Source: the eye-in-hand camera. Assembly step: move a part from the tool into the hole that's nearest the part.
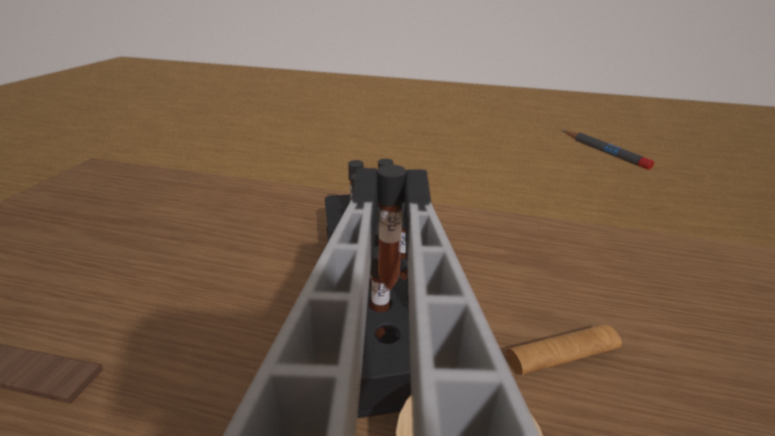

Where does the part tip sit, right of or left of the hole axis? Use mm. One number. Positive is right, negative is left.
0
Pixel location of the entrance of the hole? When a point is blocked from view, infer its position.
(387,333)
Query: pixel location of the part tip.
(388,289)
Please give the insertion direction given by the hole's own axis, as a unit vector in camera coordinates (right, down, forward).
[-0.02, 0.85, 0.53]
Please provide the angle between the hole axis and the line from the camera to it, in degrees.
43
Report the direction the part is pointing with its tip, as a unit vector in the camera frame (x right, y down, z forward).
[-0.02, 0.85, 0.53]
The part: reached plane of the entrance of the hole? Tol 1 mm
no
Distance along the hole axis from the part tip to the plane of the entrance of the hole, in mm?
24 mm
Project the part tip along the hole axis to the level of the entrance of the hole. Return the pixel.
(387,331)
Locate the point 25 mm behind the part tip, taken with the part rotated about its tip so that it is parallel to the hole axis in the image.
(390,237)
